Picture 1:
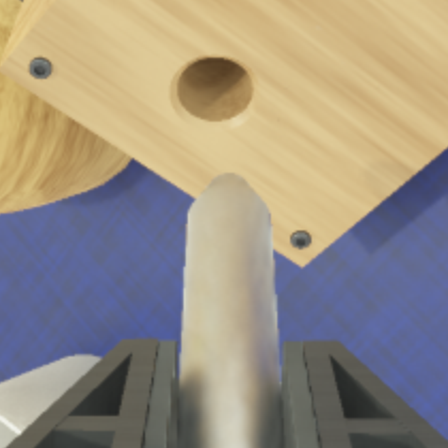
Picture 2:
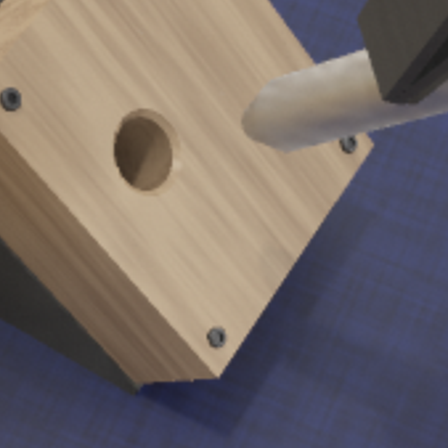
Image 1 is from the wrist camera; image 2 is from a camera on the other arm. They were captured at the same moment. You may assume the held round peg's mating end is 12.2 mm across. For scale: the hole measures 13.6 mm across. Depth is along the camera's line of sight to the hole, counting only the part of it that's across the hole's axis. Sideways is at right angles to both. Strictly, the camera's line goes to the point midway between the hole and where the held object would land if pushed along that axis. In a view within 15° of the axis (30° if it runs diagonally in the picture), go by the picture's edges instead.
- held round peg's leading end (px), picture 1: (229, 188)
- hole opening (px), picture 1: (214, 93)
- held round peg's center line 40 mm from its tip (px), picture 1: (230, 402)
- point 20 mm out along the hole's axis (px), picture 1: (213, 162)
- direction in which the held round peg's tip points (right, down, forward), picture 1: [0.03, -0.54, 0.84]
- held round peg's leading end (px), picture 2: (255, 123)
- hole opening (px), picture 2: (147, 152)
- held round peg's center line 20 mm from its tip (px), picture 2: (338, 99)
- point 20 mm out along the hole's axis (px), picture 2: (217, 132)
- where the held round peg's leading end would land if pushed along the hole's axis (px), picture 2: (158, 151)
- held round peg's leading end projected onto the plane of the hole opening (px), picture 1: (228, 91)

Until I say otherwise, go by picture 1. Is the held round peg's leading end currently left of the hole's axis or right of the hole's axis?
right

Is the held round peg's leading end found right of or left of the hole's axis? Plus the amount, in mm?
right, 2.4 mm
